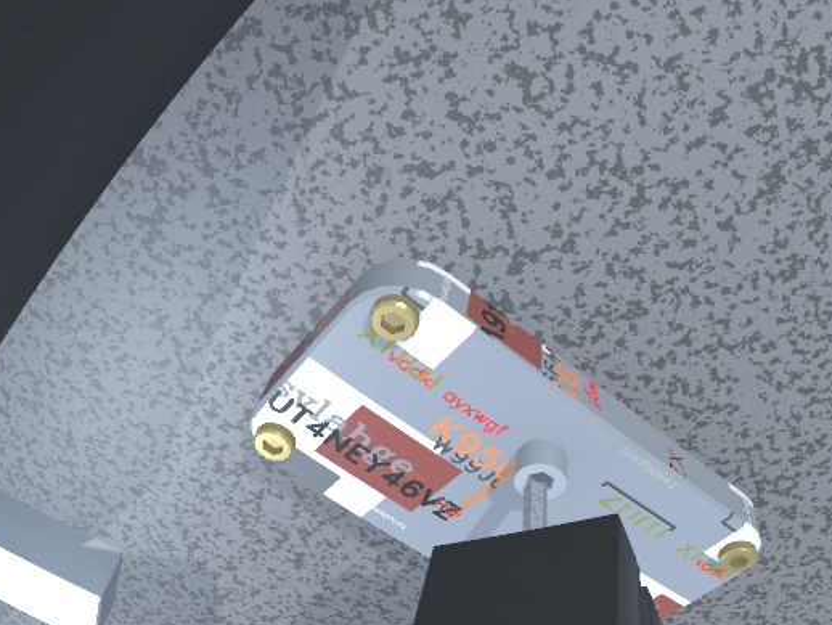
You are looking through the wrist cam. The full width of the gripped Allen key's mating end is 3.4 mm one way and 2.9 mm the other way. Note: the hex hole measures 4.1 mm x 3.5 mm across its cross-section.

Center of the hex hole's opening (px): (540, 482)
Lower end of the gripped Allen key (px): (535, 487)
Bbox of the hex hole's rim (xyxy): [526, 472, 553, 491]
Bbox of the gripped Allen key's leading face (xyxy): [524, 480, 546, 495]
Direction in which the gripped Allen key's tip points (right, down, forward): [0.04, -0.52, 0.85]
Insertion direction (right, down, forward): [0.07, -0.50, 0.86]
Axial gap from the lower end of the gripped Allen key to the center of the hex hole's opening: 0.02 cm
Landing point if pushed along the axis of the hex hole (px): (535, 486)
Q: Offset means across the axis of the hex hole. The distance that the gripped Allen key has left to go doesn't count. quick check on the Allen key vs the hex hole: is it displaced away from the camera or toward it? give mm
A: away from the camera, 1.0 mm
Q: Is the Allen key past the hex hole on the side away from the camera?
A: Yes
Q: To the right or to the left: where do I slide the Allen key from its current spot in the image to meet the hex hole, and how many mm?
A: To the right, 0.6 mm
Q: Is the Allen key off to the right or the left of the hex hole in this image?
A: The left
